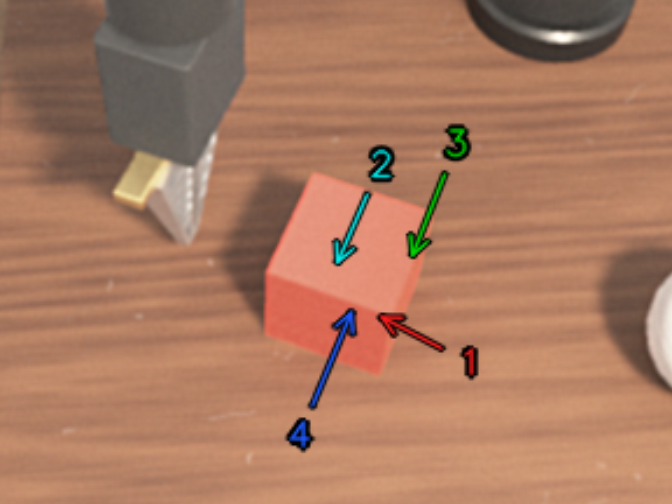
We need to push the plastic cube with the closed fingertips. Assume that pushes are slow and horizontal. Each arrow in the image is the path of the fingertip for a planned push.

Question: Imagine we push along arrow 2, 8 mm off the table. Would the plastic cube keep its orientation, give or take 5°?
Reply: No
